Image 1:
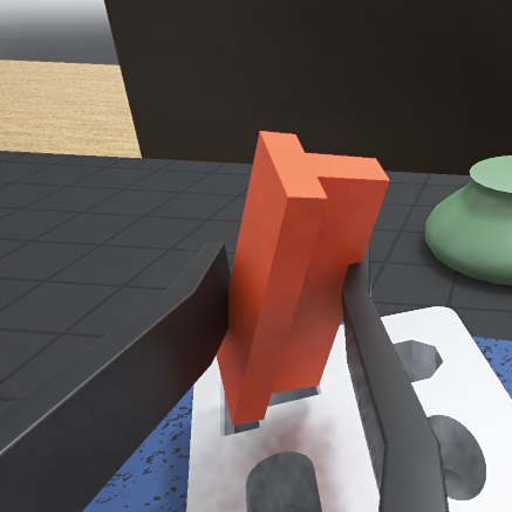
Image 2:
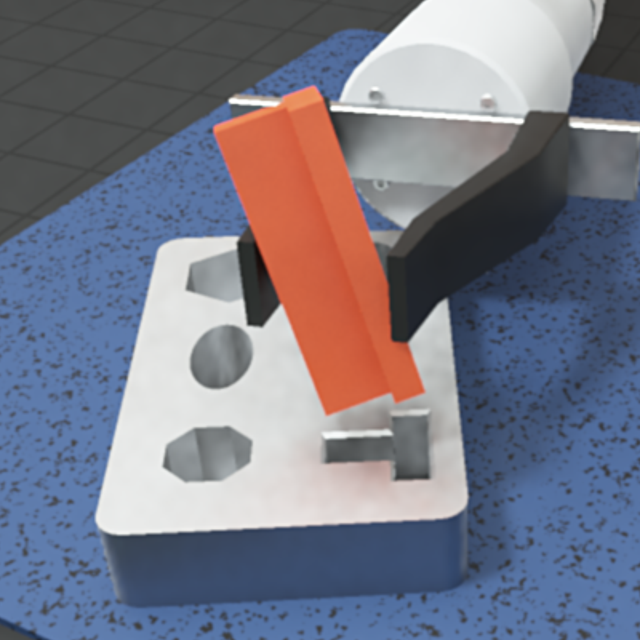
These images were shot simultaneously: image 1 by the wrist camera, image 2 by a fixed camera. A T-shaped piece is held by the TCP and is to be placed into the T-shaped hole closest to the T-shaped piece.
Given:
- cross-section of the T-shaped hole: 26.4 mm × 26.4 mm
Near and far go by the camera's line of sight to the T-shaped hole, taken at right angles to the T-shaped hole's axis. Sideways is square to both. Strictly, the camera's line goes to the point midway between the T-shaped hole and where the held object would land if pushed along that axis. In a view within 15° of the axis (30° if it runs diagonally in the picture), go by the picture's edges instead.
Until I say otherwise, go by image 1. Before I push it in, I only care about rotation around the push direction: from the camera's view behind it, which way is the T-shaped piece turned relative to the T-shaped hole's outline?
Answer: Counterclockwise
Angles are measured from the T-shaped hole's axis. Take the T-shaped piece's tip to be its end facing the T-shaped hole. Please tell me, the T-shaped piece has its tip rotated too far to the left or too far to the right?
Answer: Too far to the left.
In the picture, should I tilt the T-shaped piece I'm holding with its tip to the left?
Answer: No
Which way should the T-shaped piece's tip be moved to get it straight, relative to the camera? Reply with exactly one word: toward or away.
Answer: toward
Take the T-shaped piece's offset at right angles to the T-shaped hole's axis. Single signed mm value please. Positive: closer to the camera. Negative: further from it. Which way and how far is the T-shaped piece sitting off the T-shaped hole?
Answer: 8.1
